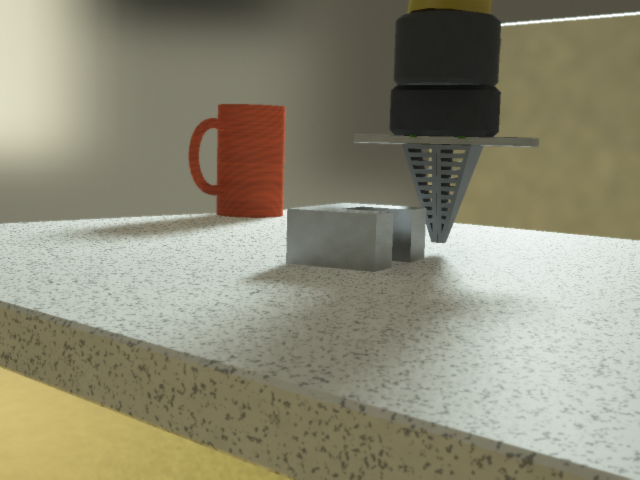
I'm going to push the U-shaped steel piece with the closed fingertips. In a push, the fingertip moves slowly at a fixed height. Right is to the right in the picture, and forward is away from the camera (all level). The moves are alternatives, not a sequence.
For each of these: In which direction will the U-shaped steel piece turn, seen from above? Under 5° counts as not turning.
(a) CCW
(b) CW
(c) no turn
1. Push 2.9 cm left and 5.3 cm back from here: b
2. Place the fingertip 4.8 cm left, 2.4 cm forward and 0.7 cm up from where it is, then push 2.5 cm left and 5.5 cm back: a
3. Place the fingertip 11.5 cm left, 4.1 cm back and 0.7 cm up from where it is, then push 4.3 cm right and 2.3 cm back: a
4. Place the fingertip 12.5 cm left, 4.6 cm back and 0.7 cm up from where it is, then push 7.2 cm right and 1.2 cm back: a
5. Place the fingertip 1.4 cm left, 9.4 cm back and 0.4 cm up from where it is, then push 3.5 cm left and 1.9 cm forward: b
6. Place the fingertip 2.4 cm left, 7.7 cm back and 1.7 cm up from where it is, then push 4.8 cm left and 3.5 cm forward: c
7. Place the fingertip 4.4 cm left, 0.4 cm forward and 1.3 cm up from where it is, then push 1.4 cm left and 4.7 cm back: c
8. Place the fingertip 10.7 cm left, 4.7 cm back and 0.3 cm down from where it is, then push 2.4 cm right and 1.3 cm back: a
